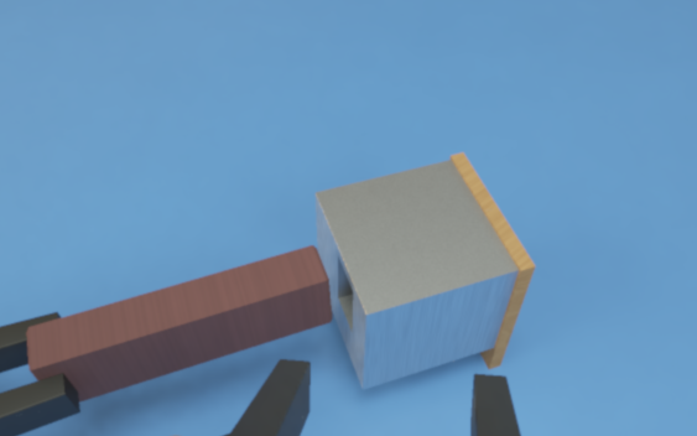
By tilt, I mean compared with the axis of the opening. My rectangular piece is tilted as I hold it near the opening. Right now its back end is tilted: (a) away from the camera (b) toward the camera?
a

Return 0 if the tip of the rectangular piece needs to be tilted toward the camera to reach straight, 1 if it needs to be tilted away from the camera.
1

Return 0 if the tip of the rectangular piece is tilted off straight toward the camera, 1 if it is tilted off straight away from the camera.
0

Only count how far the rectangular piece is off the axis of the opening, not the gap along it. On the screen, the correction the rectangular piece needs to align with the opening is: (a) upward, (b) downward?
(b) downward
